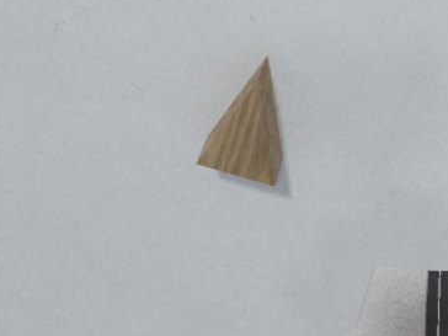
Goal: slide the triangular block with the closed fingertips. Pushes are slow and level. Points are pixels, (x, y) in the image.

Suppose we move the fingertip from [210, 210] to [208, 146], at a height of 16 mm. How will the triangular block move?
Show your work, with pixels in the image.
In the image, it goes mostly up.
The center of mass is at [247, 132]. Projected to the push's height, it's at [245, 139].
The push's line passes left of the center of mass.
Pushing up, left of the center of mass, turns it clockwise.
Answer: It slides, and turns clockwise by about 20° (seen from above).
